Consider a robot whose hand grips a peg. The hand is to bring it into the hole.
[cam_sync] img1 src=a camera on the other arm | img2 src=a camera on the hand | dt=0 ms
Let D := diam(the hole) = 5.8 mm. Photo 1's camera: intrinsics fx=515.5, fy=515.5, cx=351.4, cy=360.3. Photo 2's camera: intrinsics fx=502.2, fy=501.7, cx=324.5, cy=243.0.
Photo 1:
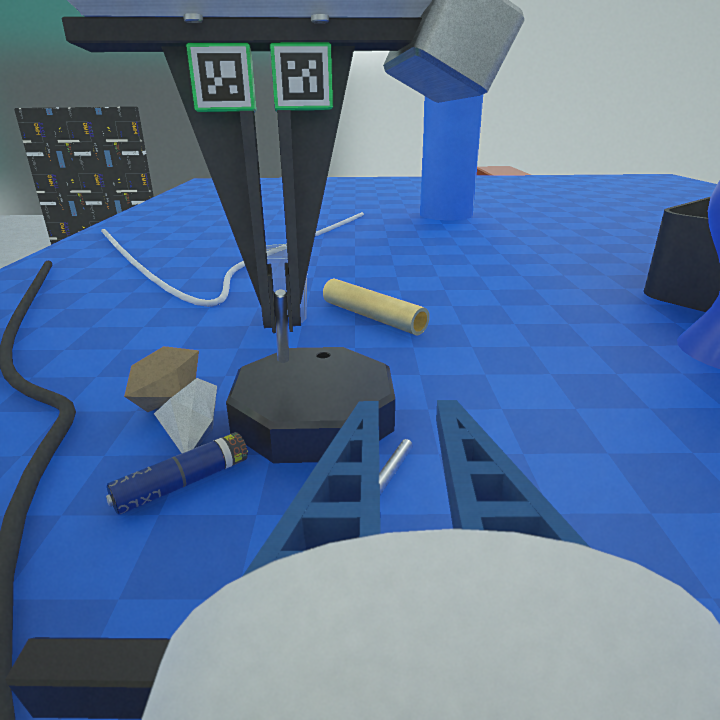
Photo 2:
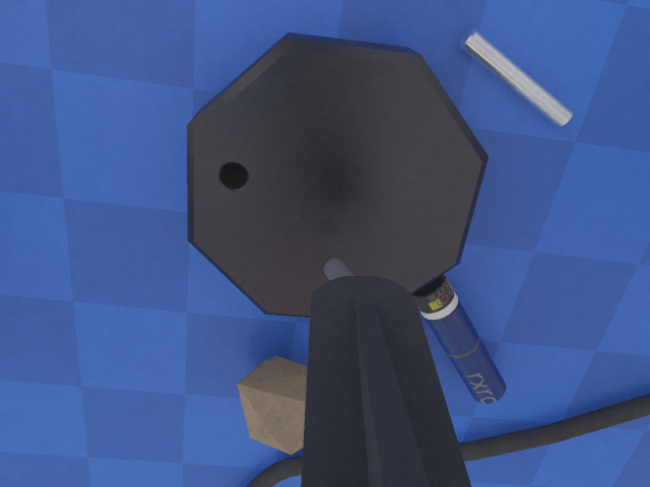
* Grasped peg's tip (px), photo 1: [283, 359]
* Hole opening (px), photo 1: [323, 355]
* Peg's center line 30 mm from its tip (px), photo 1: [280, 295]
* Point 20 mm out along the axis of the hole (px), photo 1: [321, 311]
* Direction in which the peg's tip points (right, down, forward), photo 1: [-0.06, 0.74, 0.66]
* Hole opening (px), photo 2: [233, 176]
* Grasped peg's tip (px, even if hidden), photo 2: [333, 267]
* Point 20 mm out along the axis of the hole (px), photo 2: [219, 215]
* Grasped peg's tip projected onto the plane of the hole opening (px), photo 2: [331, 247]
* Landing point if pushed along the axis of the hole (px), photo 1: [284, 380]
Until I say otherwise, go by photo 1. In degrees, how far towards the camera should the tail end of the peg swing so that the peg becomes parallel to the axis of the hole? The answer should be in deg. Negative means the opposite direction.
-16
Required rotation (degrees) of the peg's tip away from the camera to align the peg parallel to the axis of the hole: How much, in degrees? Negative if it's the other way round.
-16
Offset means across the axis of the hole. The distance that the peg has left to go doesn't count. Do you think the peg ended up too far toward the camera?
Yes
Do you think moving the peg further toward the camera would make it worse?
Yes
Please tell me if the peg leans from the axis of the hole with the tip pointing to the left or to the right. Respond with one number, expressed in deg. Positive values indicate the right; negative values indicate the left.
-2
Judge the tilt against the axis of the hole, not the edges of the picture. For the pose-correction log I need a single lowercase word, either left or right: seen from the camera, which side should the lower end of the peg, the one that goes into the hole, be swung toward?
right
